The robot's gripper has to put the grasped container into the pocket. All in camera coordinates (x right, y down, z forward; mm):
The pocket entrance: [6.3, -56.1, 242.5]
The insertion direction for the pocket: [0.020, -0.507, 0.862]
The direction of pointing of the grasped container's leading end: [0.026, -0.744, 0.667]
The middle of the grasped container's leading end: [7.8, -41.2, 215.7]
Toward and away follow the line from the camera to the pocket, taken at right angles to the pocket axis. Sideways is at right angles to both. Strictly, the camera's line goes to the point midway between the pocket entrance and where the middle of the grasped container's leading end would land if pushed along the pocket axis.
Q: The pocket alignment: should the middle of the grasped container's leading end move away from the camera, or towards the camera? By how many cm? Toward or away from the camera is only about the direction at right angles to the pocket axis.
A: 0.07 cm away
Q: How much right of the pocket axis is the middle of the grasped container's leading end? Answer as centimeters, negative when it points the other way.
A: 0.21
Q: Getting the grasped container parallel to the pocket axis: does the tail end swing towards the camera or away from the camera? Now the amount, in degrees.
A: 17.6 deg towards
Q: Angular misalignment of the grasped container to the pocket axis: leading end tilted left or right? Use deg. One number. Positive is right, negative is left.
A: 1.0
